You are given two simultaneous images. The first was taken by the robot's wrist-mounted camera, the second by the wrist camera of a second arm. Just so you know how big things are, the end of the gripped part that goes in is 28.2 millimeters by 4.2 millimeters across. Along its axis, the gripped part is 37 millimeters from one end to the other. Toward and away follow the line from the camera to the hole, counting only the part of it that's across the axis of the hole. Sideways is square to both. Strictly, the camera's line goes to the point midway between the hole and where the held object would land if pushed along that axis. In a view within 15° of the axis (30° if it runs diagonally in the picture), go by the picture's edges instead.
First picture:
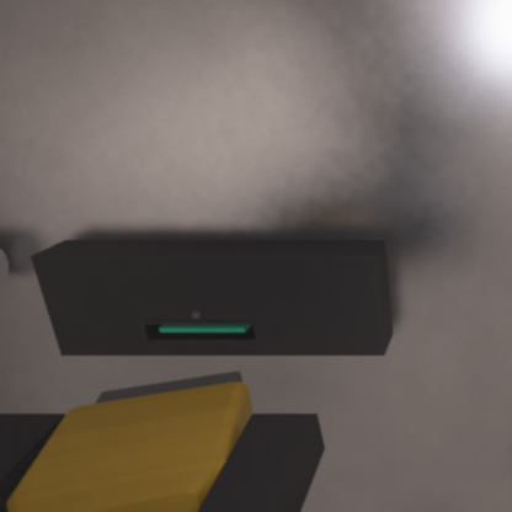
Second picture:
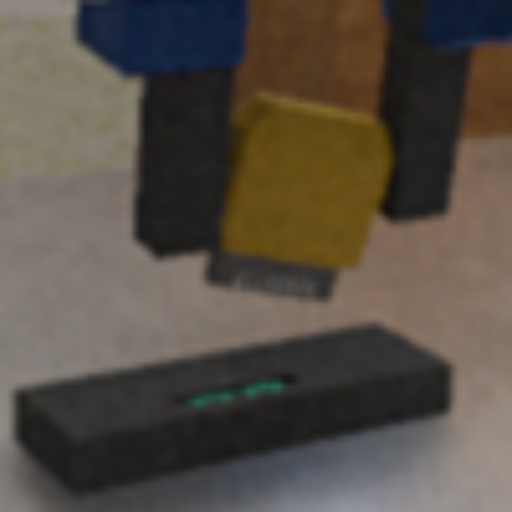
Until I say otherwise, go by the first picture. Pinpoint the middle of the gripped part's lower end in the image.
(174, 387)
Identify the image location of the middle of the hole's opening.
(200, 331)
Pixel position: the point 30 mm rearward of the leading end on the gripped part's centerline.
(127, 493)
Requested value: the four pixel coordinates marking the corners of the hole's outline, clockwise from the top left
(144, 324), (253, 324), (255, 339), (148, 339)
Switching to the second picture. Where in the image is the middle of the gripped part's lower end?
(267, 291)
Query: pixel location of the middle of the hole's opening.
(237, 389)
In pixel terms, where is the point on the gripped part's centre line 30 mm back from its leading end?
(311, 143)
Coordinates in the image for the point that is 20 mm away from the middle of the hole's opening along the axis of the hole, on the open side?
(239, 294)
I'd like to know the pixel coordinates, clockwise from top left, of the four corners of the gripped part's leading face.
(201, 279), (319, 296), (330, 303), (211, 286)
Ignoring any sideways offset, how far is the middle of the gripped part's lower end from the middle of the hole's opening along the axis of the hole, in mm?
20.5 mm
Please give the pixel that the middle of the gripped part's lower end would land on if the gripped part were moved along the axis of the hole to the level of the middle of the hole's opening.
(264, 389)
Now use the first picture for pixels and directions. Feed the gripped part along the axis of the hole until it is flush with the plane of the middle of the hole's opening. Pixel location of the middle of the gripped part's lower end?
(220, 339)
